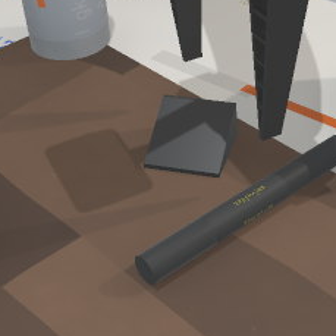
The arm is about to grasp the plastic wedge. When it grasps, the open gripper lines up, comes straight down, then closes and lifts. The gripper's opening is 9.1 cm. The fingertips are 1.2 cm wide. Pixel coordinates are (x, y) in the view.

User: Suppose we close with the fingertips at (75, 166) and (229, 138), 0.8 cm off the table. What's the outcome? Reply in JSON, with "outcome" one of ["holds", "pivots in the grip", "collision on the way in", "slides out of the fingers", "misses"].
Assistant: {"outcome": "collision on the way in"}
